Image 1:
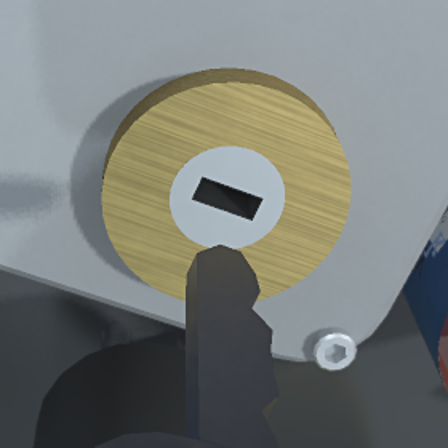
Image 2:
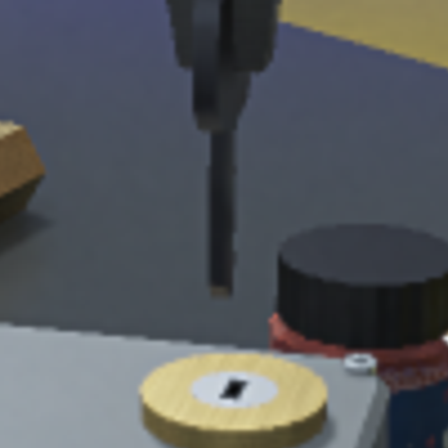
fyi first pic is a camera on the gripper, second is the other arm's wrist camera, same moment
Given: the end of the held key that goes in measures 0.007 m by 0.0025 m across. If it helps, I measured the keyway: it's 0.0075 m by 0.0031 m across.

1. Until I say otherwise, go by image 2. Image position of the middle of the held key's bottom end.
(221, 295)

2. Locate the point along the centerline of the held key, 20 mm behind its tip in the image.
(223, 167)

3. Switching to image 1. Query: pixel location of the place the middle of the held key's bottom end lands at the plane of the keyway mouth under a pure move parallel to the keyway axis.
(213, 179)

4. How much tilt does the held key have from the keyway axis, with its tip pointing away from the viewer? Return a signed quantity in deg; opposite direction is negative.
+1

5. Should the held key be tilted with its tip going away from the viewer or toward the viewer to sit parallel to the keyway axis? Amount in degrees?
1° toward

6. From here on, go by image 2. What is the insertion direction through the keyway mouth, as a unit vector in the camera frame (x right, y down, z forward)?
[-0.02, 0.97, 0.26]

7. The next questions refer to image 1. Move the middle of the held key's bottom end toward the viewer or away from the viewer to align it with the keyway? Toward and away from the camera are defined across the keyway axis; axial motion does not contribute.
Away

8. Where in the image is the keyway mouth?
(227, 198)

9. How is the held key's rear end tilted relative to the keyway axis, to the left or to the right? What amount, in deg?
3° left

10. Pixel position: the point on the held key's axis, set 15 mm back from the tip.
(232, 360)

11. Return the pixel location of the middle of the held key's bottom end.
(225, 258)

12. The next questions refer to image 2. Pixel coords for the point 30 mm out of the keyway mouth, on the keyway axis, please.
(237, 200)

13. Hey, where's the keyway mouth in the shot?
(234, 389)

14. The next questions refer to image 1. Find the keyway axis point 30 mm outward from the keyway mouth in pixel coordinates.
(259, 379)

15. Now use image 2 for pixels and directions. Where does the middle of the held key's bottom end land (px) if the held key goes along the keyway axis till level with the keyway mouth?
(220, 395)

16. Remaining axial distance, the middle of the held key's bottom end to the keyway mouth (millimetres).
16 mm

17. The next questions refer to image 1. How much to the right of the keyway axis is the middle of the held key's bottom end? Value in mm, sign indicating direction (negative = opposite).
-1

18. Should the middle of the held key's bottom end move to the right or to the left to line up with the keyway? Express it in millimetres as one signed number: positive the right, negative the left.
+1

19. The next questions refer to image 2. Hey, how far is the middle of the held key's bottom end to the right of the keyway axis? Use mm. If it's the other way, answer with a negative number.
-2

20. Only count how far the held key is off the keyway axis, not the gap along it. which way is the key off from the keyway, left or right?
left
